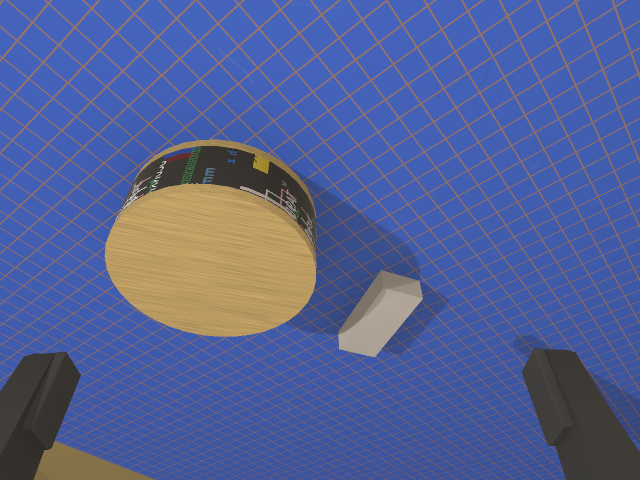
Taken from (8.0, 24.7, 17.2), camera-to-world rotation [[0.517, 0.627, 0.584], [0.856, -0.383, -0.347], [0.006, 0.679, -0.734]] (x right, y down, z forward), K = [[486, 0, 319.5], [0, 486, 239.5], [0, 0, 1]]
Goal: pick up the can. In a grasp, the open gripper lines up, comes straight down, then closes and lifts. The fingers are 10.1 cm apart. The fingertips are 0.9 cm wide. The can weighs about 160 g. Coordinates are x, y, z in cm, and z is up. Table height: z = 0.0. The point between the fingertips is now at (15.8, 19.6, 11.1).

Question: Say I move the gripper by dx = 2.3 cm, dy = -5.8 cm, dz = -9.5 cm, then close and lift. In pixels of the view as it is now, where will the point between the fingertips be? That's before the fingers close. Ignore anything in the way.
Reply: (222, 239)

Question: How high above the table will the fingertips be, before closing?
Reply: 1.6 cm

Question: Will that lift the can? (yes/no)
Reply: yes
